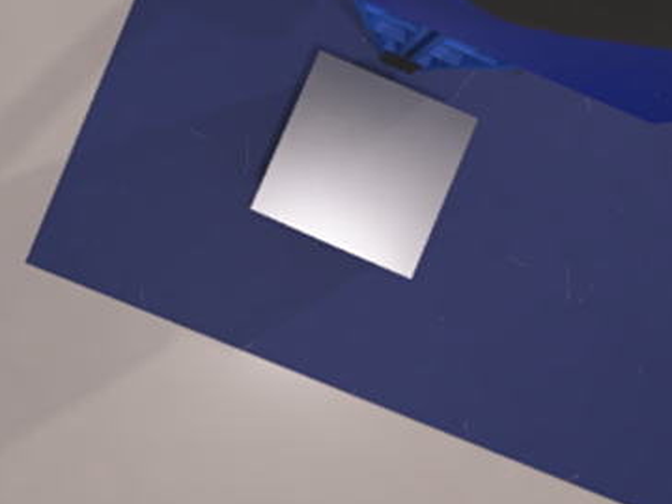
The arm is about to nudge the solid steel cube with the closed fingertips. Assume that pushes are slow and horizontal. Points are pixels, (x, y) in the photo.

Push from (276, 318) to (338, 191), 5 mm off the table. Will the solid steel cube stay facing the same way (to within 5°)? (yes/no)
yes
